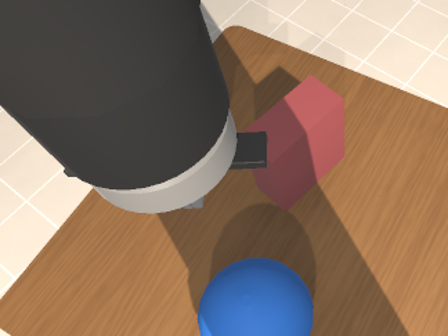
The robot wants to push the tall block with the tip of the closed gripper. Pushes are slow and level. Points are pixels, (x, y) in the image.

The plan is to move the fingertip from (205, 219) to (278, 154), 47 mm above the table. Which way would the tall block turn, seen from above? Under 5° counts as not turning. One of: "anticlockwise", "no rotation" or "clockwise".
no rotation
